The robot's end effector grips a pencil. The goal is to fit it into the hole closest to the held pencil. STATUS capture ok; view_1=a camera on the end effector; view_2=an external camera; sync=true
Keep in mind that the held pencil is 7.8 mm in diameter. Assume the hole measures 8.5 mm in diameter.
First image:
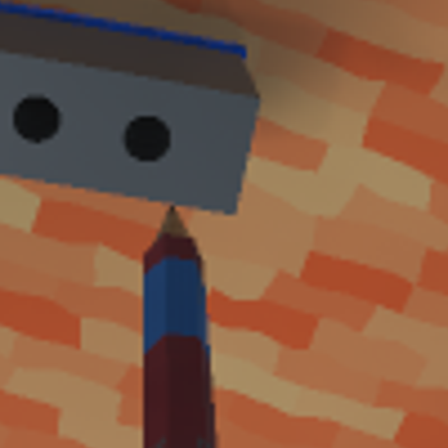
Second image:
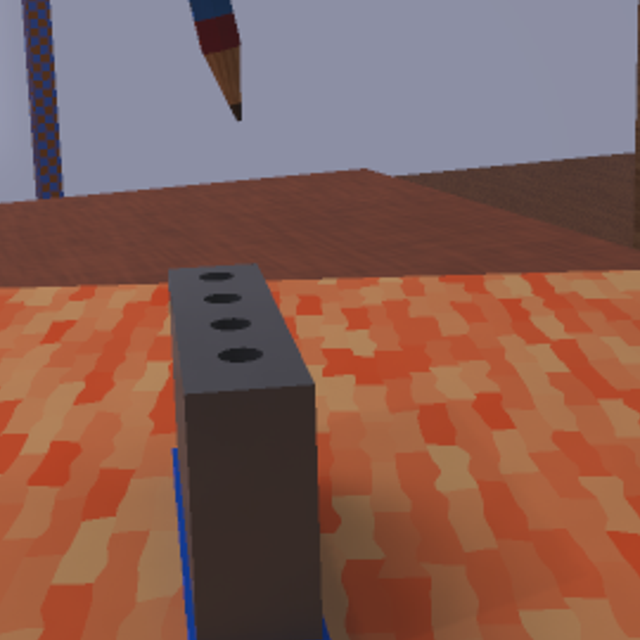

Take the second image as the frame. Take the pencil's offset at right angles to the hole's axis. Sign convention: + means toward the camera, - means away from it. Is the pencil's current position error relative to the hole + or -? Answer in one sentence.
The error is +.

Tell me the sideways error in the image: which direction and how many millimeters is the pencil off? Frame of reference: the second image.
Right, 1.6 mm

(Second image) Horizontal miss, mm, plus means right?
1.6 mm

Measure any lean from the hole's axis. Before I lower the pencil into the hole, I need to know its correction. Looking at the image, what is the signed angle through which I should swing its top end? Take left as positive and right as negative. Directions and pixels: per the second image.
-11°

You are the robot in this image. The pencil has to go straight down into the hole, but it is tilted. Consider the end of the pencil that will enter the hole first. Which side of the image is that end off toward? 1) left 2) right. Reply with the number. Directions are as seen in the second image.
2
